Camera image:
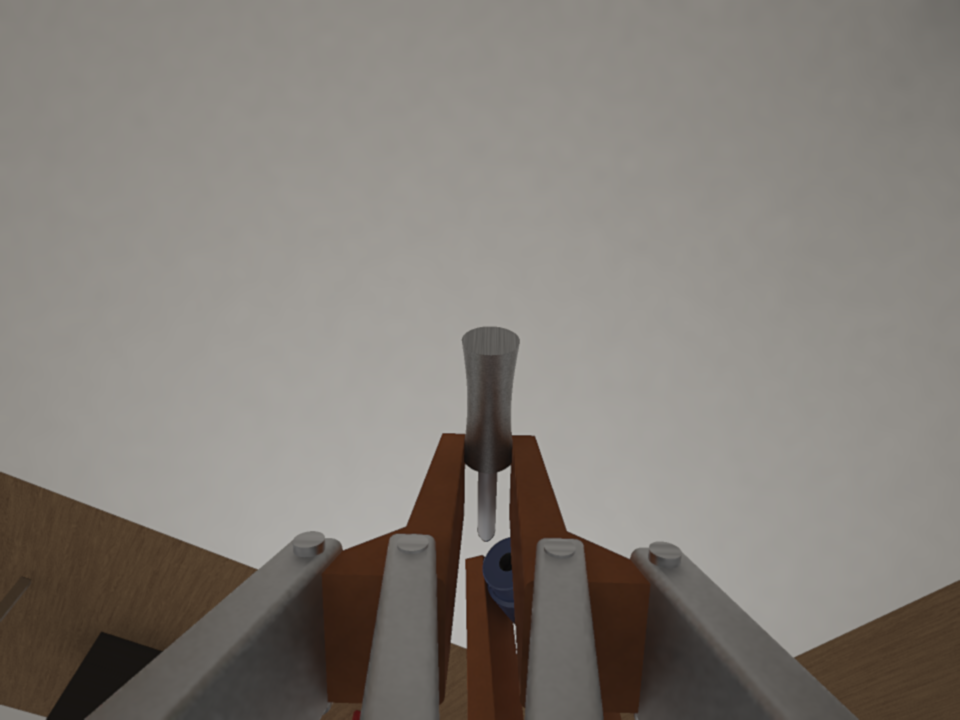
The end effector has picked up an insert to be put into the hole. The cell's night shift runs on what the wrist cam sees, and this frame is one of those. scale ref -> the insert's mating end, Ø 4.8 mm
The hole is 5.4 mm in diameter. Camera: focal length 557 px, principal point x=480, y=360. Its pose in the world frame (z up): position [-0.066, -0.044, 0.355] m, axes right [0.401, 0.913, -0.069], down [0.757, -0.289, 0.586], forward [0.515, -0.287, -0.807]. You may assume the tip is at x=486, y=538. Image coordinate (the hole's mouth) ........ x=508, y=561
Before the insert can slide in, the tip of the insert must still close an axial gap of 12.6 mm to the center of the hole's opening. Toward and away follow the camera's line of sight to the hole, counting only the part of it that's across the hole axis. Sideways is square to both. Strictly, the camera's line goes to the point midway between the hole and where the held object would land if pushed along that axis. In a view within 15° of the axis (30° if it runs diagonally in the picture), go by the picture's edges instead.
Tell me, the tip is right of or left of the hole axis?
left
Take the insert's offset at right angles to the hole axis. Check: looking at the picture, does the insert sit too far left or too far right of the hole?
Too far left
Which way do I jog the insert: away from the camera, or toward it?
toward
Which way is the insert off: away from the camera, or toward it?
away
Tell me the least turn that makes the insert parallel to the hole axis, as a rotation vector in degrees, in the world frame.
[2, 8, 24]
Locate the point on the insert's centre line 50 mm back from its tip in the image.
x=489, y=380
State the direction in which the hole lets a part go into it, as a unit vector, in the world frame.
[1.00, 0.00, -0.07]
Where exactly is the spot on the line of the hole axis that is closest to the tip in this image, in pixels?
x=490, y=537
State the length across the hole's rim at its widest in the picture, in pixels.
20 px
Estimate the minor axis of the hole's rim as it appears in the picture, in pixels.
16 px
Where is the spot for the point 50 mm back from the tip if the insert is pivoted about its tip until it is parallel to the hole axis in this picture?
x=392, y=413
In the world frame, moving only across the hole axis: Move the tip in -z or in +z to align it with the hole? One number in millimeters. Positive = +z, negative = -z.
0
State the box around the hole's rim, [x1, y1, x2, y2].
[499, 552, 517, 571]
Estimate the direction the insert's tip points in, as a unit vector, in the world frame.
[0.91, -0.41, 0.07]
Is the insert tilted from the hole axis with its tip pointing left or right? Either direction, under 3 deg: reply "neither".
left
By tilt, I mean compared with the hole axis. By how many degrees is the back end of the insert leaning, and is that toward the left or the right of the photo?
25°, toward the right.
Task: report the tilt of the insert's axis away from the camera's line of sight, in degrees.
41 deg
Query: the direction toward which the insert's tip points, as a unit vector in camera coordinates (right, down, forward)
[-0.01, 0.85, 0.53]
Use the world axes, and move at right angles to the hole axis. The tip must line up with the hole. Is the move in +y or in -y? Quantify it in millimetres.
+y, 1 mm
